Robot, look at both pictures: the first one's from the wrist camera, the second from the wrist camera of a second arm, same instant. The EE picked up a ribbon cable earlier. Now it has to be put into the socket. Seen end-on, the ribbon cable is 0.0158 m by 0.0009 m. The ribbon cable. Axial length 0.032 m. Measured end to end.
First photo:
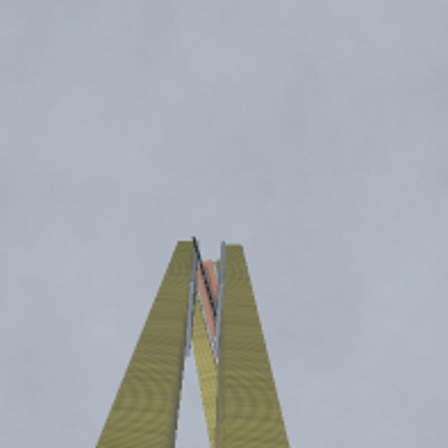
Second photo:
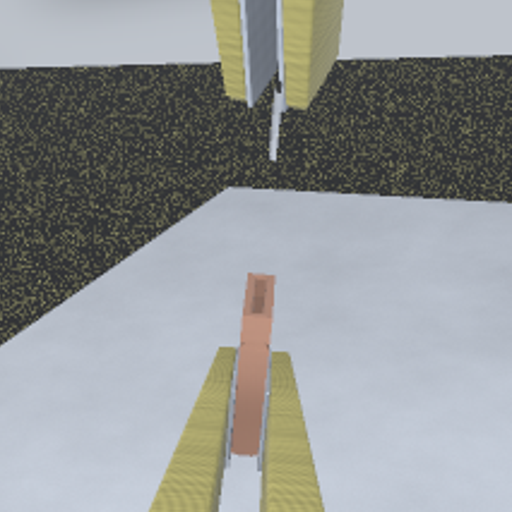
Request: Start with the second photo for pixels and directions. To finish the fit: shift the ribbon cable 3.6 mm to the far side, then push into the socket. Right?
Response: No. That move goes the wrong way. Swing the ribbon cable's back end 6° to the near side, pivoting on its tip. Shift the ribbon cable 3.6 mm to the near side. Then push it straight in.

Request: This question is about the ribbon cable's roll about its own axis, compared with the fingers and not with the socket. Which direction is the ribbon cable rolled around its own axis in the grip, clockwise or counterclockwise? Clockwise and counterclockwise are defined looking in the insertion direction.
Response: Counterclockwise

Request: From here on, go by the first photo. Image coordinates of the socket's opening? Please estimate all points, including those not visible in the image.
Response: [211, 298]

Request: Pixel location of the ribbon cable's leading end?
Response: [208, 288]

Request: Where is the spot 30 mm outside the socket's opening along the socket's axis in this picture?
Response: [212, 304]

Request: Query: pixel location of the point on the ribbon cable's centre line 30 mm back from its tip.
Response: [204, 276]

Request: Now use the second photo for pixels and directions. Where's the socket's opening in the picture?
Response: [259, 294]

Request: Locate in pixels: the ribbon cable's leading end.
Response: [272, 154]

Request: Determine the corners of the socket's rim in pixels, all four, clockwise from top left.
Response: [256, 276], [266, 277], [263, 313], [252, 312]

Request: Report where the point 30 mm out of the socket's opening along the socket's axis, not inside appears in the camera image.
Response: [276, 120]

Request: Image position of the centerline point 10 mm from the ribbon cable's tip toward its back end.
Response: [278, 90]

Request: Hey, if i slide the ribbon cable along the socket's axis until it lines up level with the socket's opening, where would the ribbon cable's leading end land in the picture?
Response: [259, 286]

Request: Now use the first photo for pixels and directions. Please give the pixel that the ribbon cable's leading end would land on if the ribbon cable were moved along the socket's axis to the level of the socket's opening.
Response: [207, 285]
